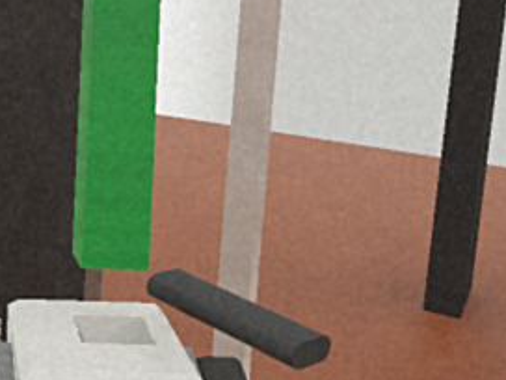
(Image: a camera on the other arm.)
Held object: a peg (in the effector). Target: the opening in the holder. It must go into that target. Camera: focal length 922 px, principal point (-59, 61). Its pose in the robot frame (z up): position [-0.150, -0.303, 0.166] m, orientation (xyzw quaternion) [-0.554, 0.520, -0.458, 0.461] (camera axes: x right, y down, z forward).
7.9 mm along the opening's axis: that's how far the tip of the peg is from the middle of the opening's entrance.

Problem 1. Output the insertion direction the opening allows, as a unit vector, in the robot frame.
[-0.03, 0.00, -1.00]

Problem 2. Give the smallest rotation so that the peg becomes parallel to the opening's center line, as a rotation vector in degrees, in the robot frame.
[-1, -6, 0]

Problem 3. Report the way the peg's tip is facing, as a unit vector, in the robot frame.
[-0.14, 0.01, -0.99]

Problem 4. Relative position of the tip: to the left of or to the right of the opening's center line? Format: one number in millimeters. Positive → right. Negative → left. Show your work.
Tip at (109, 261), opening at (112, 328)
Gap along the axis ≈ 7.9 mm
Pushed straight in, it lands at (106, 314)
Its miss has a component of 6.9 px left
Scale that way ≈ 7.23 px/mm
Offset = 6.9 / 7.23 = 1.0 mm
Answer: -1.0

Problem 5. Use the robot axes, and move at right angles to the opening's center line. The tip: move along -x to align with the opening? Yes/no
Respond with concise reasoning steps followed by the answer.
Move right ≈ 1.0 mm, along [-0.16, -0.99, 0.01]
Move to the far side ≈ -4.6 mm, along [0.99, -0.16, -0.03]
x: 1.0 × -0.16 + -4.6 × 0.99 = -4.7 mm
Answer: Yes

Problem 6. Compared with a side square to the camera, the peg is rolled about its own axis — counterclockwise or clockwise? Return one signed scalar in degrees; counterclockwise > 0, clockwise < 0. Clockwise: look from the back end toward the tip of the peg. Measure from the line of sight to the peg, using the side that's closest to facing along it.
+10

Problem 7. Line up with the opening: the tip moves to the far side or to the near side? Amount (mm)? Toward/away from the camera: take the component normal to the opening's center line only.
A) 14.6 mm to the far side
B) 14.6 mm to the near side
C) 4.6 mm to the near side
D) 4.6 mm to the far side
C

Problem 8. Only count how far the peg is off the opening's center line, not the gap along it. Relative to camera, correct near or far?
Near

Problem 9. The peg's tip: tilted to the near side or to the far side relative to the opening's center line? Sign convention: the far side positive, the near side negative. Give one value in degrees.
-6

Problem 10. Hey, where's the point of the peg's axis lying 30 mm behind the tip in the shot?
(118, 51)

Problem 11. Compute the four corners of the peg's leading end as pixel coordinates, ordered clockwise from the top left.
(72, 252), (135, 255), (149, 271), (81, 268)

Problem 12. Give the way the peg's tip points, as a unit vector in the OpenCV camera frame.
[-0.04, 1.00, 0.02]

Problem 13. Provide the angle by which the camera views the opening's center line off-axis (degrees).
67°
